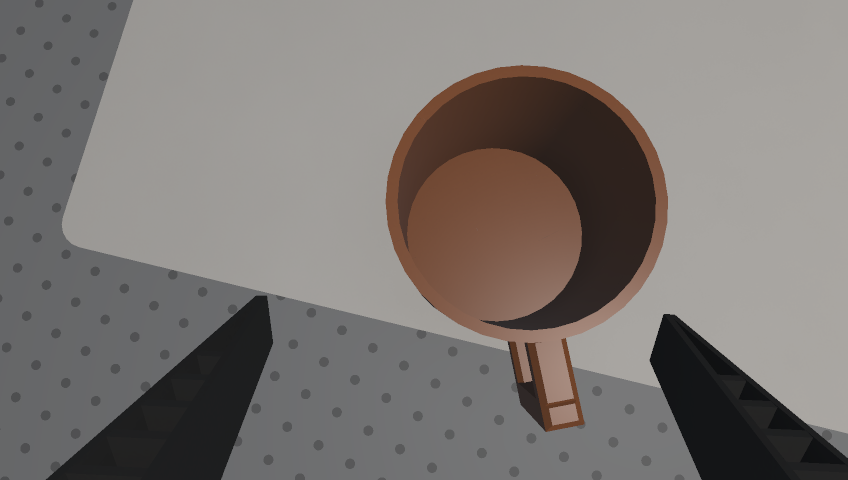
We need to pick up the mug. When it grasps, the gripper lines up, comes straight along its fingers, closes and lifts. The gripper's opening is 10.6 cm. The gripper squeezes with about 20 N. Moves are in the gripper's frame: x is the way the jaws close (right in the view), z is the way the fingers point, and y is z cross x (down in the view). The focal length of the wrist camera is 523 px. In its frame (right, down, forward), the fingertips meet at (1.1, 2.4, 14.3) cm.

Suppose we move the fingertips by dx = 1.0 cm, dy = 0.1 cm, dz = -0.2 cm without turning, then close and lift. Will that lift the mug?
No.

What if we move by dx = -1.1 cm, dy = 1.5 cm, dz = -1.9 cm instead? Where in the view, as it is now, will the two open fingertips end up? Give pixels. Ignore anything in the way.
(212, 410) and (624, 430)

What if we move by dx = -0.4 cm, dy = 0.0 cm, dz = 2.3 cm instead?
(278, 275) and (616, 290)
